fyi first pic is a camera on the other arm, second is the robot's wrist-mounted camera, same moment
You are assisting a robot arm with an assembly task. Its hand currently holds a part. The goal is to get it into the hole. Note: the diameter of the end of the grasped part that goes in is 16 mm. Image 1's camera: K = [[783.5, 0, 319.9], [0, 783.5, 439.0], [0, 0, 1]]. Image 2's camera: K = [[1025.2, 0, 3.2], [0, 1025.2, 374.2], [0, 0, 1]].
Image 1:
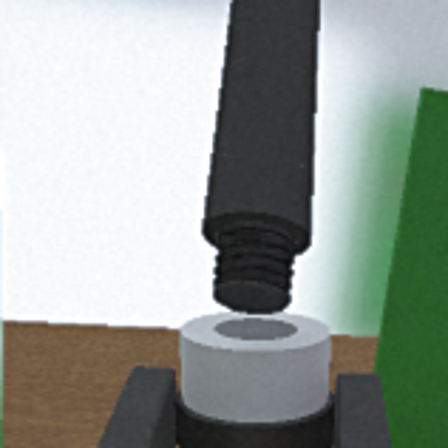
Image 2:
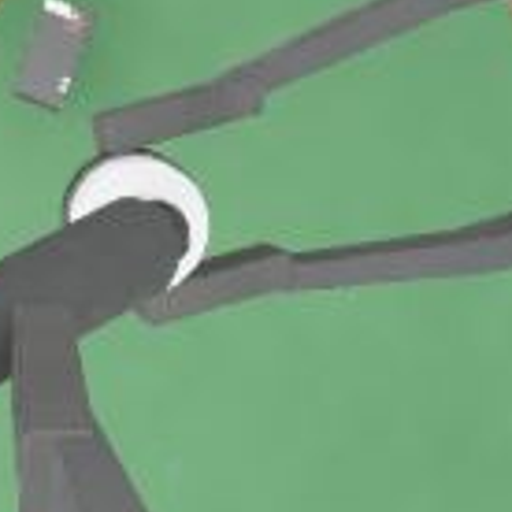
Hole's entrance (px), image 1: [255, 328]
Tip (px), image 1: [251, 301]
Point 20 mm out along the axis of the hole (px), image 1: [256, 224]
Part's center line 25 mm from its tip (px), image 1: [261, 181]
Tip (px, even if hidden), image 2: [159, 233]
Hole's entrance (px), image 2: [141, 229]
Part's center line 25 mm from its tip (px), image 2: [105, 263]
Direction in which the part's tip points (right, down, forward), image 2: [0.54, -0.34, 0.77]
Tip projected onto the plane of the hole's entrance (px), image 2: [155, 229]
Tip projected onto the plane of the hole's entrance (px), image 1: [251, 332]

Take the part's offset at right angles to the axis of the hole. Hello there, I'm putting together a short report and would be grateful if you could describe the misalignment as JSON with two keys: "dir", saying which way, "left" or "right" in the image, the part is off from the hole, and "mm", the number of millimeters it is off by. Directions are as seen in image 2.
{"dir": "right", "mm": 3.1}

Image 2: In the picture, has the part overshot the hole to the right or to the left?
It has overshot to the right.

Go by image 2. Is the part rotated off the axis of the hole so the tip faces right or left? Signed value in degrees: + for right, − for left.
34

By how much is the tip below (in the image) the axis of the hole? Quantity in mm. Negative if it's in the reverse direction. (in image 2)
-0.1

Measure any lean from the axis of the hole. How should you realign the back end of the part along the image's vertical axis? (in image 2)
Tilt it up

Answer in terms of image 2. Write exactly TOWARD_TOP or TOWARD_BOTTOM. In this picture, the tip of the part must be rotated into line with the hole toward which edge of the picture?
TOWARD_BOTTOM

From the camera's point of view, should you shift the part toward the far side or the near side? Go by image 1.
The far side

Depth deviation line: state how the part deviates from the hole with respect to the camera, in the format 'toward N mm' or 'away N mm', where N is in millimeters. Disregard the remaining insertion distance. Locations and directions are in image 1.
toward 3.0 mm
